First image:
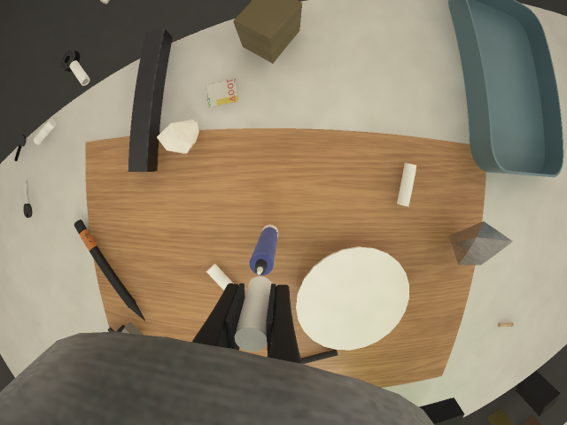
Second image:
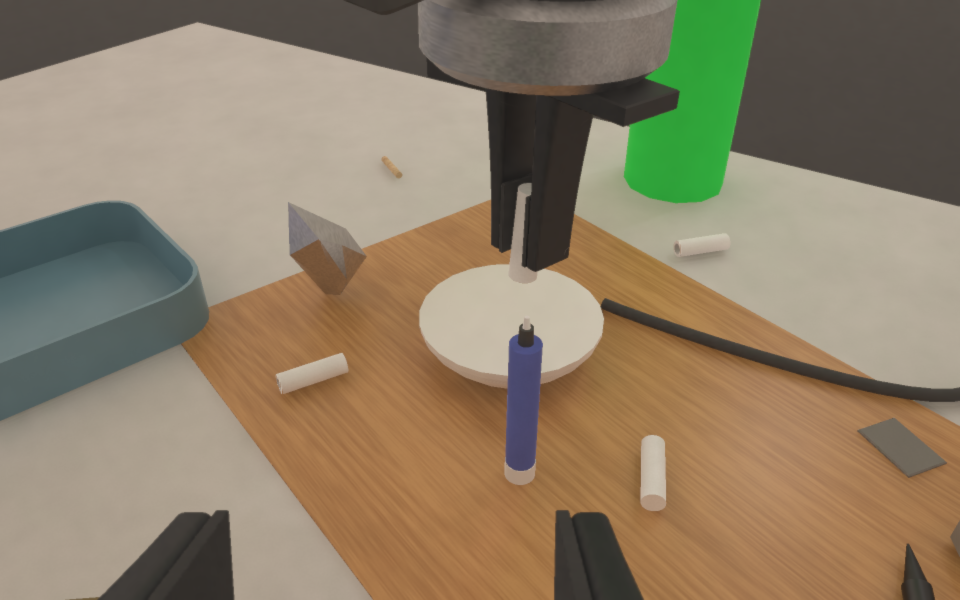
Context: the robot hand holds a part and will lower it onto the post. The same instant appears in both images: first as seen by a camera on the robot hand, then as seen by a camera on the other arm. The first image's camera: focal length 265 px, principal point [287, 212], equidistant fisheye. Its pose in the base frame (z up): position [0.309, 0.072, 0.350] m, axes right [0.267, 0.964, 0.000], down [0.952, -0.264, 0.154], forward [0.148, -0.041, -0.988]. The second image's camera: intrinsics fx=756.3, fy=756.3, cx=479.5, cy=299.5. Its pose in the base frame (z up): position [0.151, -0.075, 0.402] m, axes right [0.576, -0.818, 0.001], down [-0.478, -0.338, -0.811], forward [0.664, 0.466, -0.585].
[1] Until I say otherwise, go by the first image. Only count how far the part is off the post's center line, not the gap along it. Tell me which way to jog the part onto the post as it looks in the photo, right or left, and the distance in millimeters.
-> Left, 2 millimeters
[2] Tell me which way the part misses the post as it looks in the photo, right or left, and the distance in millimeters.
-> Right, 2 millimeters
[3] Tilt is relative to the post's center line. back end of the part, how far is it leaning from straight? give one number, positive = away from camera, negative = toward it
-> +5.3°
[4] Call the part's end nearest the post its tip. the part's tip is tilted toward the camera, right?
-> yes
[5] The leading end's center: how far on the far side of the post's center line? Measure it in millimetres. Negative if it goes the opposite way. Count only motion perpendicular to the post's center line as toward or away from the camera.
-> -1
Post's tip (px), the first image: [259, 273]
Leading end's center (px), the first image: [260, 286]
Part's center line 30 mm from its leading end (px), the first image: [252, 329]
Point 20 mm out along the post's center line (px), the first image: [254, 289]
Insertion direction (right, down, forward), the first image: [0.00, -0.15, 0.99]
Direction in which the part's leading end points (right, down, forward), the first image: [0.00, -0.25, 0.97]
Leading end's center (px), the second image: [522, 276]
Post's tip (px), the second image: [527, 317]
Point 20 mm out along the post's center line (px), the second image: [529, 274]
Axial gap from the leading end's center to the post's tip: 18 mm
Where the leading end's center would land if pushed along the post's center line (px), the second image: [521, 314]
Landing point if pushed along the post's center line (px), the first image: [264, 271]
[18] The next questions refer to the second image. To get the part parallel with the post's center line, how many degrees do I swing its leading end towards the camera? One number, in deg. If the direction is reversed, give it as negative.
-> -3.5
